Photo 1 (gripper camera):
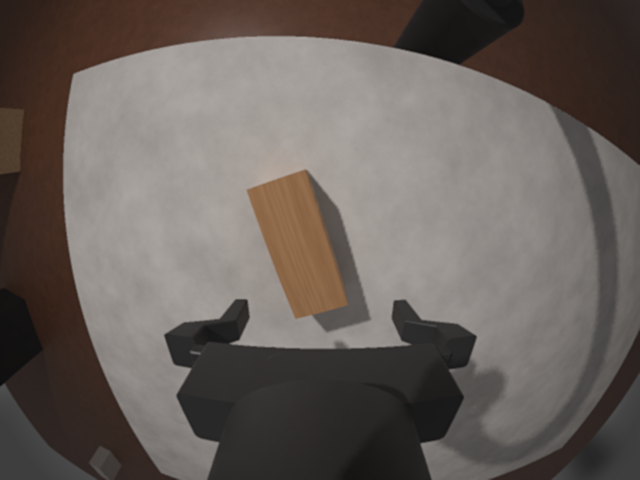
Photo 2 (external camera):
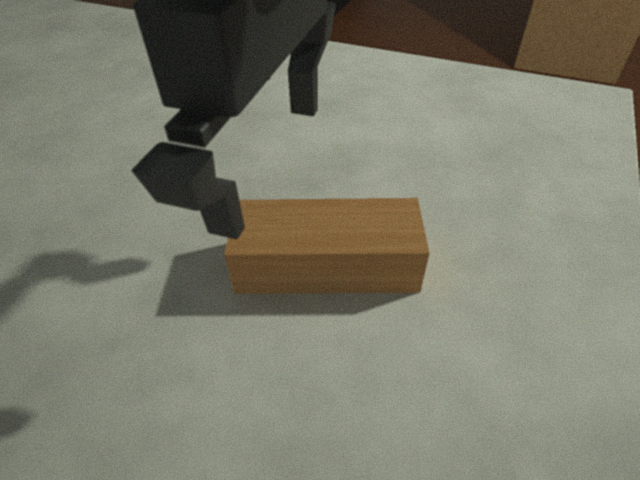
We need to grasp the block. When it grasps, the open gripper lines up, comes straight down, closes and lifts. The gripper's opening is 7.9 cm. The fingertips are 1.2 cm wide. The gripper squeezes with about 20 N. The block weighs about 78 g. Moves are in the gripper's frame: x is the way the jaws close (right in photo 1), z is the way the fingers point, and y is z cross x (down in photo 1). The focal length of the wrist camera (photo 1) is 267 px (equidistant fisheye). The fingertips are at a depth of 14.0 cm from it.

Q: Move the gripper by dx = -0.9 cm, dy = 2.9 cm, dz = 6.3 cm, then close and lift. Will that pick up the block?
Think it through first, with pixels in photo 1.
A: Open fingertips: [261, 302] and [359, 303]
Their height above the table: 1.5 cm
Way in: clear.
The fingers overlap it by 1.7 cm from their tips.
They only catch its edge, so the first finger pushes it aside.
Answer: No
